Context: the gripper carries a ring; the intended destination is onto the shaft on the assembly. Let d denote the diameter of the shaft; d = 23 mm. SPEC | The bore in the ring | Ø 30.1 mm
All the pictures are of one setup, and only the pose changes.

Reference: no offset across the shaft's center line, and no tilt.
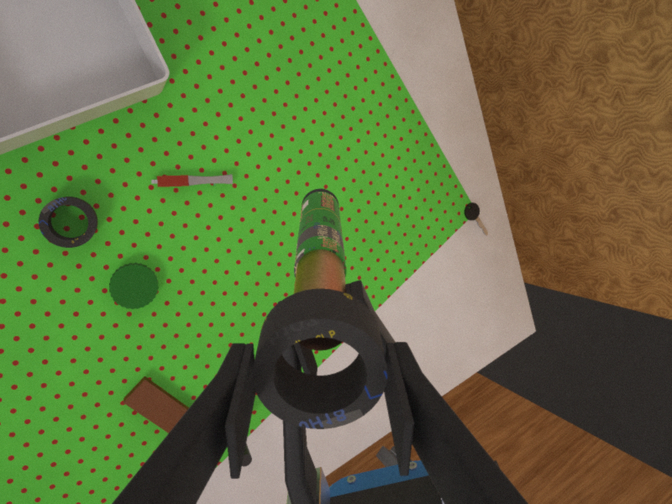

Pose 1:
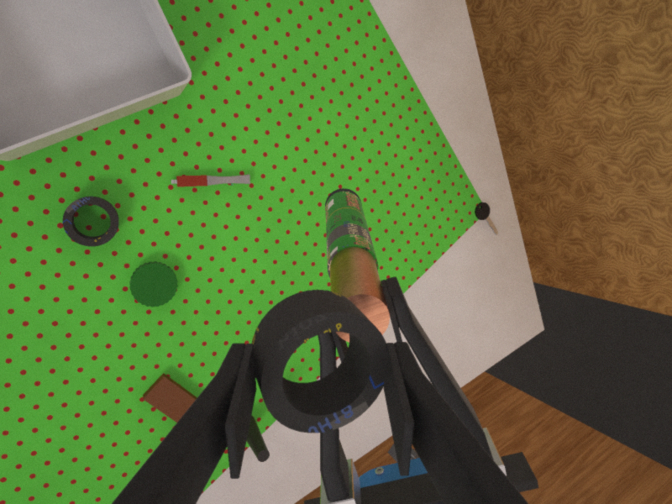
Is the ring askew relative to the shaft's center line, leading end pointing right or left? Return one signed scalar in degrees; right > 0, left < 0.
-18
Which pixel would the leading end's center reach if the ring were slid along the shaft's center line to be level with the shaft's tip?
(311, 319)
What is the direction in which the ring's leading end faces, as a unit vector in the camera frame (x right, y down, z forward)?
[-0.33, -0.28, 0.90]

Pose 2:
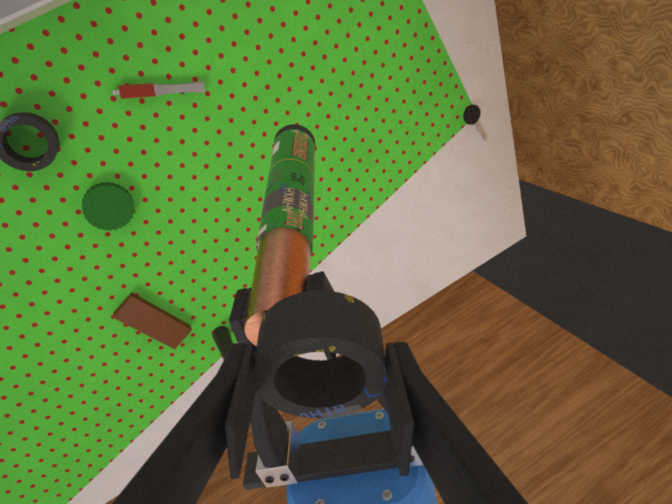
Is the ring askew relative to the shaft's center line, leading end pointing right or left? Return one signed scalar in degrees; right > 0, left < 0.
0
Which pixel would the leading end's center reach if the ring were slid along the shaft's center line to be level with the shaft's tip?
(320, 326)
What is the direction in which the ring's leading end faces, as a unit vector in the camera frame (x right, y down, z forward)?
[-0.03, -0.63, 0.78]

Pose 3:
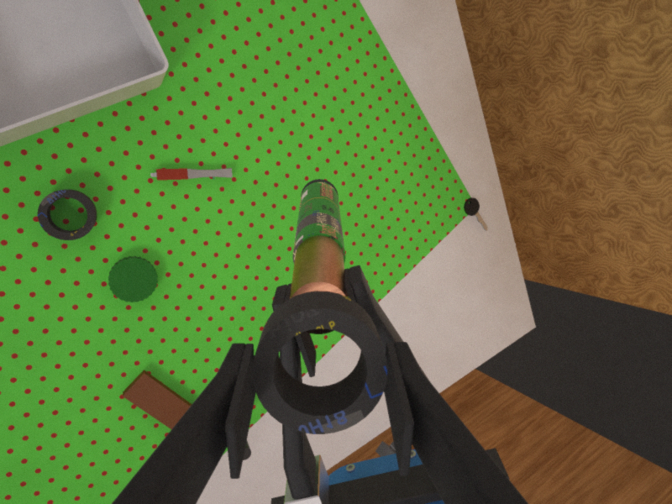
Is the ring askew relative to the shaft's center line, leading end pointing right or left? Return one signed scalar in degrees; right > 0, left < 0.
-1
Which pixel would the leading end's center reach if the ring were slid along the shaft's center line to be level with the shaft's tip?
(319, 328)
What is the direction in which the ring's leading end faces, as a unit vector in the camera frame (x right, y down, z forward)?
[-0.04, -0.20, 0.98]

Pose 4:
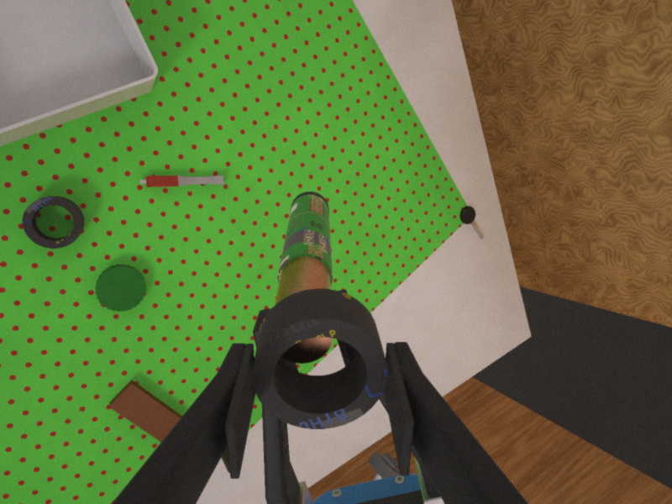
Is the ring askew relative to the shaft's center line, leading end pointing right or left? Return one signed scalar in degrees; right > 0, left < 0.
-2
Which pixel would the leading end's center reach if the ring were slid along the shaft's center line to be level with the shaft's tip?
(318, 338)
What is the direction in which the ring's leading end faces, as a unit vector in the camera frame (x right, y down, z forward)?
[-0.07, -0.39, 0.92]
